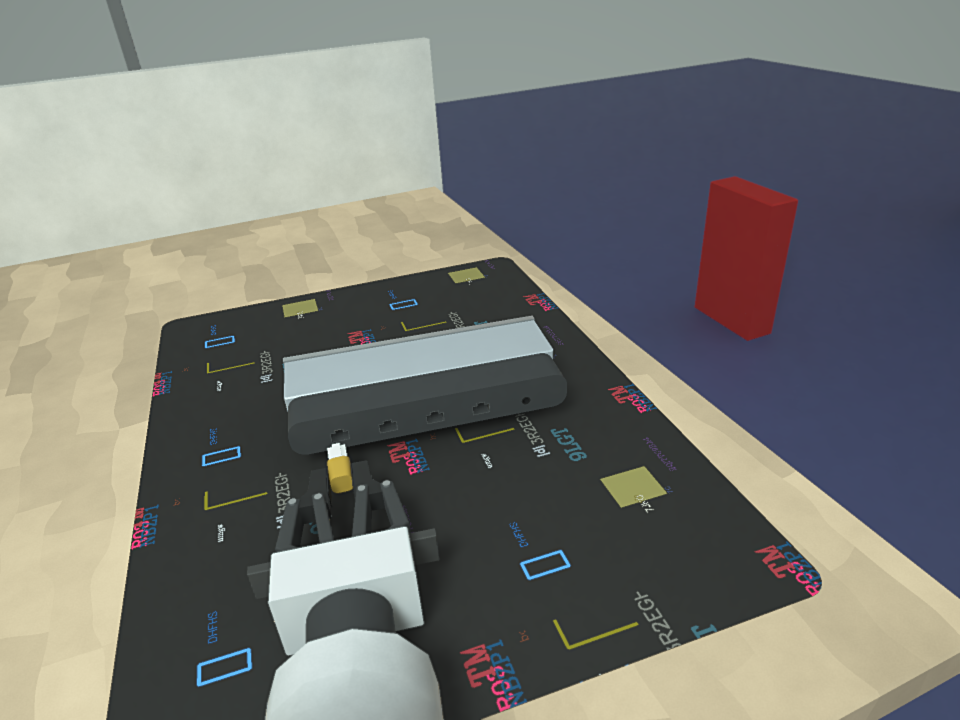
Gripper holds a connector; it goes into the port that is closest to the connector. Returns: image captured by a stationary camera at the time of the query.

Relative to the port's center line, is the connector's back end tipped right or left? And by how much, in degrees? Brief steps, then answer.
Tip at (336, 449)
30 mm back along its center line: (341, 479)
If it were straight, that would be at (339, 478)
The difference has a component of 1.6 px right
At about 1.61 px/mm, that's 1.6 / 1.61 = 1.0 mm
Its back end leans asin(1.0 / 30) = 2° that way, so its tip points left
Answer: Right, 2°
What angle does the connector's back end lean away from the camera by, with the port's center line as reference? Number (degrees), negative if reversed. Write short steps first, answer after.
Tip at (336, 449)
30 mm back along its center line: (341, 479)
If it were straight, that would be at (339, 478)
The difference has a component of 0.3 px away from the camera
At about 1.21 px/mm, that's 0.3 / 1.21 = 0.2 mm
Its back end leans asin(0.2 / 30) = 0° that way
Answer: 0
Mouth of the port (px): (340, 436)
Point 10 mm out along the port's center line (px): (340, 445)
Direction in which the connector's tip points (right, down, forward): [-0.27, -0.51, 0.81]
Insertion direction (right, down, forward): [-0.24, -0.51, 0.83]
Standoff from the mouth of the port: 14.0 mm
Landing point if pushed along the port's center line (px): (335, 437)
